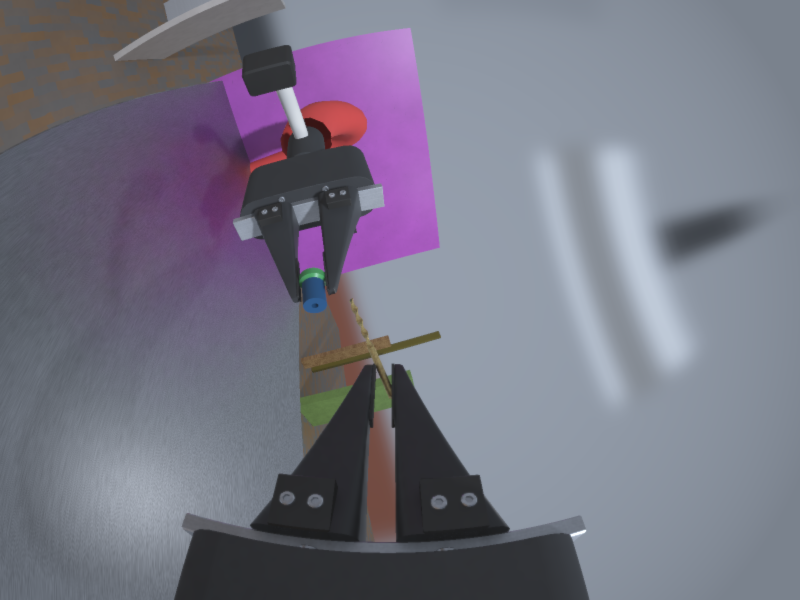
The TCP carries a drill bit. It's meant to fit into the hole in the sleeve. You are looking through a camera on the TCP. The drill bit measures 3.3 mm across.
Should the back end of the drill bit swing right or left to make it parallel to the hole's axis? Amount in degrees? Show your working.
Leading end at (351, 300)
50 mm back along its center line: (384, 378)
If it were straight, that would be at (368, 385)
The difference has a component of 16.3 px right
At about 2.21 px/mm, that's 16.3 / 2.21 = 7.4 mm
Its back end leans asin(7.4 / 50) = 9° that way, so its leading end points left
So: 9° left

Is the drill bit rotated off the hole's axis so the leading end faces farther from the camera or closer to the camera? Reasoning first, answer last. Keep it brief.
Leading end at (351, 300)
50 mm back along its center line: (384, 378)
If it were straight, that would be at (368, 385)
The difference has a component of 2.5 px closer to the camera
At about 0.9 px/mm, that's 2.5 / 0.9 = 2.8 mm
Its back end leans asin(2.8 / 50) = 3° that way, so its leading end points farther from the camera
So: Farther

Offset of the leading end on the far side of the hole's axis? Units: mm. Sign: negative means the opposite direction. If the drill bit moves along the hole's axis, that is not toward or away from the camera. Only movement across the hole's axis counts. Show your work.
Leading end at (351, 300), hole at (315, 305)
Gap along the axis ≈ 7.0 mm
Pushed straight in, it lands at (349, 290)
Its miss has a component of 10.5 px closer to the camera
Scale that way ≈ 1.14 px/mm
Offset = 10.5 / 1.14 = 9.2 mm
So: -9.2
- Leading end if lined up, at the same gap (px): (316, 315)
